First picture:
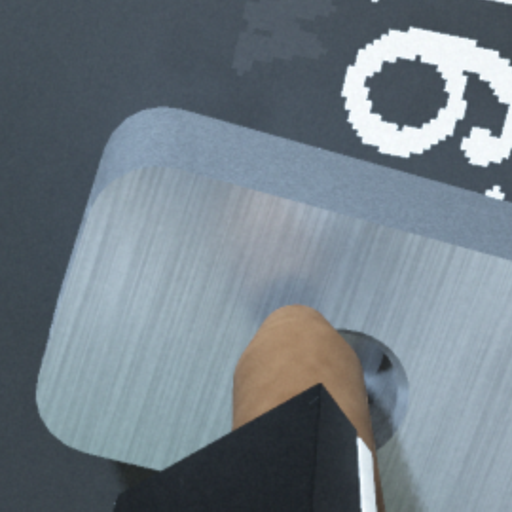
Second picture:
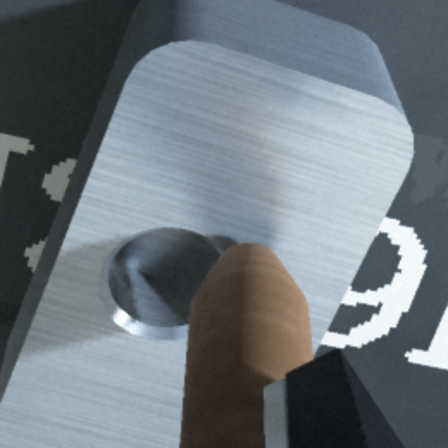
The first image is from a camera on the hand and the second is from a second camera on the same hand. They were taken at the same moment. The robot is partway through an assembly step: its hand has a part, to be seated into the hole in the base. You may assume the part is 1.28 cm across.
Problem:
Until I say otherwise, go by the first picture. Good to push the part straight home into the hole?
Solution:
No. Swing the part's back end 3° to the right and 3° toward the viewer, pivoting on its tip. Shift the part 3.0 mm to the right and 9.7 mm away from the viewer. Then slide it straight in.
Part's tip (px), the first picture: [295, 337]
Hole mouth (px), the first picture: [335, 397]
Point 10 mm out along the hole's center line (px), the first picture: [346, 457]
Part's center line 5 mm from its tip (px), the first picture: [297, 366]
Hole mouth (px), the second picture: [167, 285]
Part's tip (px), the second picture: [248, 271]
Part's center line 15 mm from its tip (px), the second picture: [249, 365]
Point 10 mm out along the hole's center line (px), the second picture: [166, 347]
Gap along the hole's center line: 3.0 mm
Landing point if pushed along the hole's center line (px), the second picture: [247, 254]
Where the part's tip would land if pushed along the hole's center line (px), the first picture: [293, 322]

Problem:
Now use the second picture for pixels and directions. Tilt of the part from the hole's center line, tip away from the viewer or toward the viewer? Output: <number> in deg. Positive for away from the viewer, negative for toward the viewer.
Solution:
3
